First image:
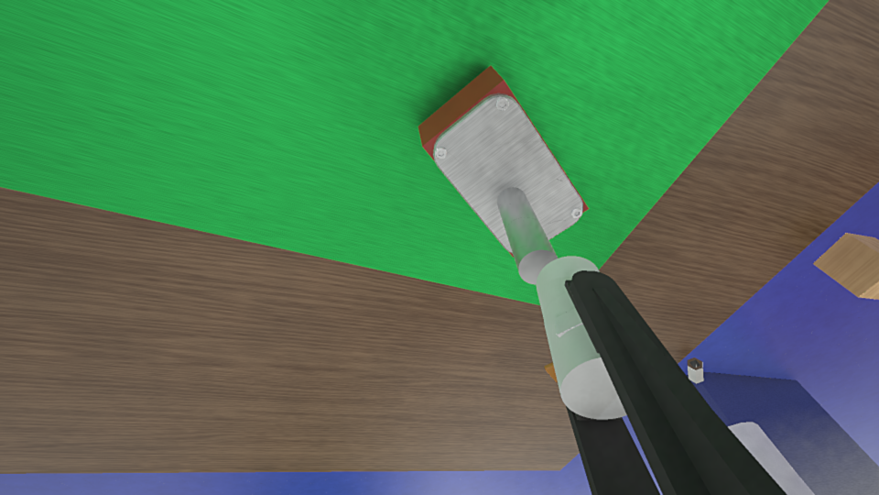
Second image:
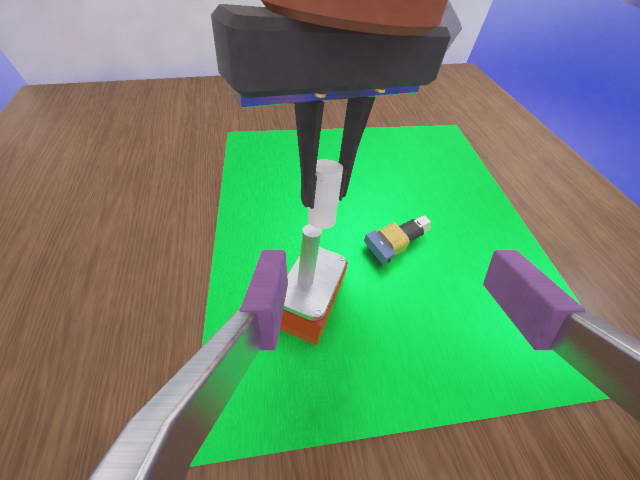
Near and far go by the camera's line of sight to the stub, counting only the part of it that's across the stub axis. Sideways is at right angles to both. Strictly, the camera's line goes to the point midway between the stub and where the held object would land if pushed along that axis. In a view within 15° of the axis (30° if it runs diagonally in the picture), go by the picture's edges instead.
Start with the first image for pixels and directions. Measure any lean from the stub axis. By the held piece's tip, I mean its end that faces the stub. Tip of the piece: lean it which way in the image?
Left
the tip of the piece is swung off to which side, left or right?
right
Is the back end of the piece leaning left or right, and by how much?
Left, 4°
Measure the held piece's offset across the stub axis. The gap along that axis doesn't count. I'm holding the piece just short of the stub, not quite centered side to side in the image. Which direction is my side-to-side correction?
Leftward.
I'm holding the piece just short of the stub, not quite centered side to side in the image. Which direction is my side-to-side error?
Rightward.
